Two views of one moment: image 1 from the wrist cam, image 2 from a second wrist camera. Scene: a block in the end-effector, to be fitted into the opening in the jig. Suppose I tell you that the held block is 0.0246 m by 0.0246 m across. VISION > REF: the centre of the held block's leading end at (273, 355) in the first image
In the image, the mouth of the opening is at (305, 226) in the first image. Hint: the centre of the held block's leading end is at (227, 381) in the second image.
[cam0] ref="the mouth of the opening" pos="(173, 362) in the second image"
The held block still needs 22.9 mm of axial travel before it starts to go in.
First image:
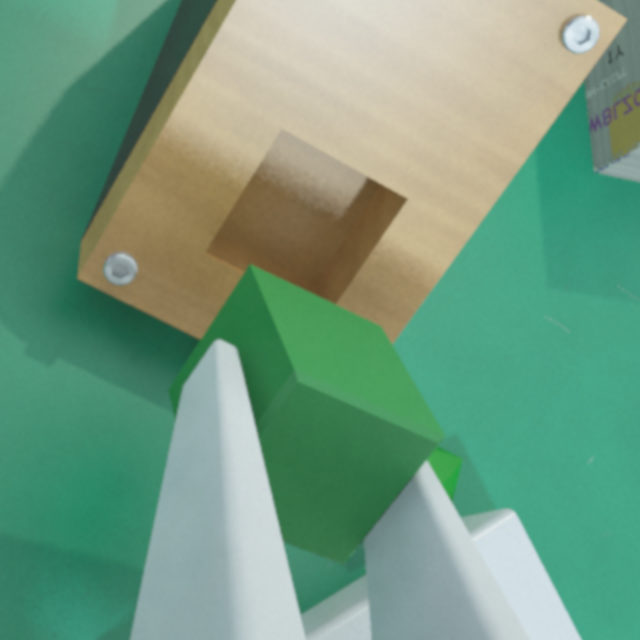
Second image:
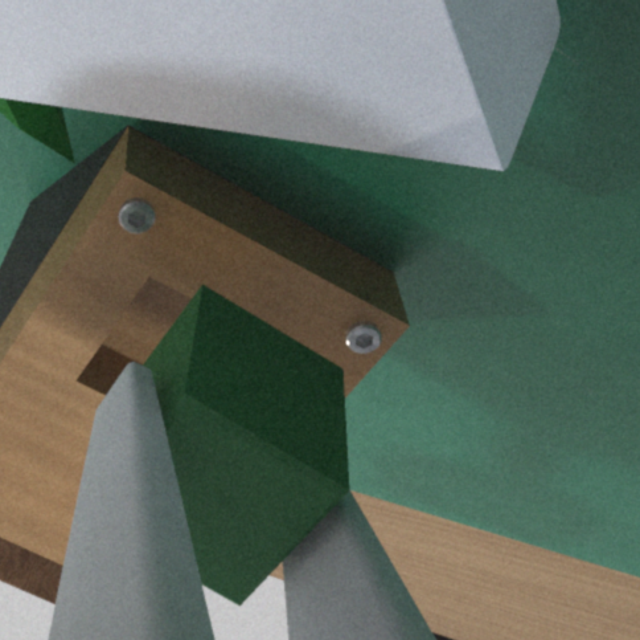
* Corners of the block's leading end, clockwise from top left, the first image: (250, 268), (371, 325), (293, 433), (175, 384)
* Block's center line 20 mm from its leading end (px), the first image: (302, 427)
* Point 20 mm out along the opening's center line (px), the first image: (322, 272)
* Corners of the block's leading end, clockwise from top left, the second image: (204, 288), (334, 366), (247, 467), (125, 396)
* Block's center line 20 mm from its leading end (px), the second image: (218, 457)
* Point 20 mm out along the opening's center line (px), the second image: (174, 433)
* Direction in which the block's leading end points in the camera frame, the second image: [0.18, -0.51, 0.84]
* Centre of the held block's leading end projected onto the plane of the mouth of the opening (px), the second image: (221, 301)
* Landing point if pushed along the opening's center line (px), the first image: (258, 295)

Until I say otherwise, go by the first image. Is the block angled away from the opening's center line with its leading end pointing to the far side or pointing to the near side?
Near side

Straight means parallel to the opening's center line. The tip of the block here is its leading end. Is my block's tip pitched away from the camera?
No.

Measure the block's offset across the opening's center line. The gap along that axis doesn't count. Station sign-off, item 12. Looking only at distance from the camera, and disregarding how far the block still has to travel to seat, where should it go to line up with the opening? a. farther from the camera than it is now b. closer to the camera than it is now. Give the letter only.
b

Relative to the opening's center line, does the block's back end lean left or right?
Right

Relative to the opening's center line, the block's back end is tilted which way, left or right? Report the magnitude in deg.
4° right
